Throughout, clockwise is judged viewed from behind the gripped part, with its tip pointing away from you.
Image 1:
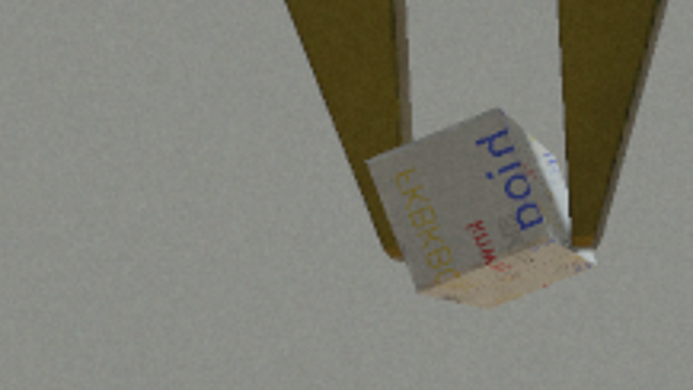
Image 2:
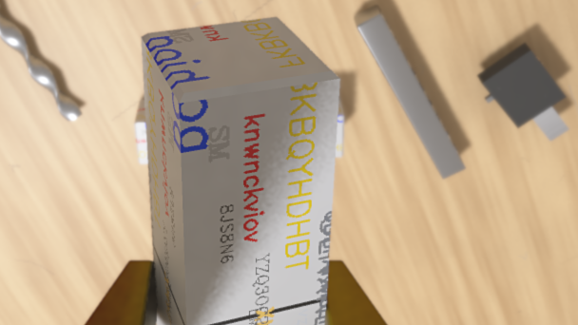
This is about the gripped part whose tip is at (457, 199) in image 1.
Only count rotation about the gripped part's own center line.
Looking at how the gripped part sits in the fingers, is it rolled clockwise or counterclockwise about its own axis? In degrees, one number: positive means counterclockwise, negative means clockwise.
-18

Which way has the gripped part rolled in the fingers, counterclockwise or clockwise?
Clockwise
